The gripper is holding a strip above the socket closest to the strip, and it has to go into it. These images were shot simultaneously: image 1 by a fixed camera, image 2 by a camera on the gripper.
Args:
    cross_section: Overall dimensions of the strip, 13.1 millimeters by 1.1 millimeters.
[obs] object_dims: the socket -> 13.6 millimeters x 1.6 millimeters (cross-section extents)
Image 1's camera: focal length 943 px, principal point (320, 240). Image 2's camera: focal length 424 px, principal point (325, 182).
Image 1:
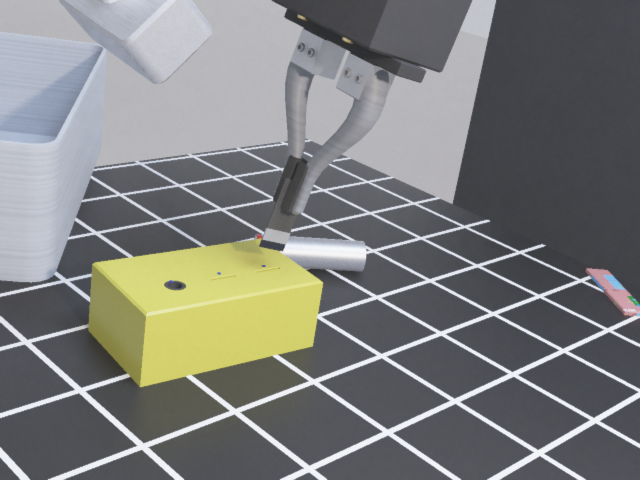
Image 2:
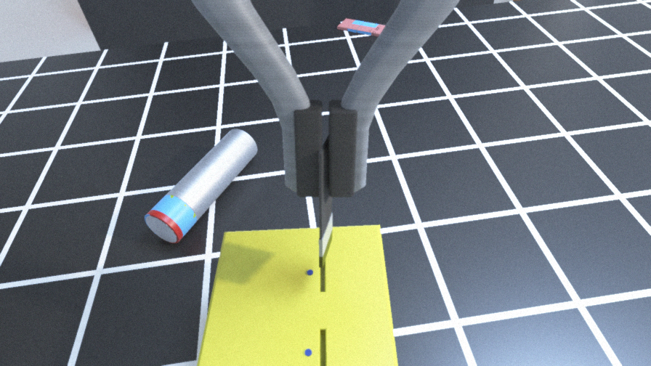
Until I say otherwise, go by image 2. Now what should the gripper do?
Tilt the strip's top 5° left and 13° closer to the camera, pivoting on its leading end. Turn it 13° counterclockwise, as seen from its top. Move the strip 1.7 mm left and 1.4 mm farther from the camera. Then slide it straight in.
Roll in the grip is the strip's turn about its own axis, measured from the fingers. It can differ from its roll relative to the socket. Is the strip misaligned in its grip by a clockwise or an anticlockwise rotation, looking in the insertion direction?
Clockwise
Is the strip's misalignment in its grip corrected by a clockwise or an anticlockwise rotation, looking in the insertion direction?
Anticlockwise
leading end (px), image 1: (271, 248)
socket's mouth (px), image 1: (268, 269)
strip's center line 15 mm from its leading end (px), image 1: (282, 221)
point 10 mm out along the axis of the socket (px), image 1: (270, 251)
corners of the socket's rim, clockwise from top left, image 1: (255, 270), (278, 267), (280, 268), (257, 272)
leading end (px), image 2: (325, 252)
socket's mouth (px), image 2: (322, 272)
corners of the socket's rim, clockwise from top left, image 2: (319, 254), (324, 254), (325, 291), (319, 291)
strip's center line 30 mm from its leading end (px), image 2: (325, 163)
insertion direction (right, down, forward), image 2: [0.06, 0.71, 0.70]
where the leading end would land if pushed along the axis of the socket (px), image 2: (328, 275)
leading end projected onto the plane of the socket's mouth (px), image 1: (267, 271)
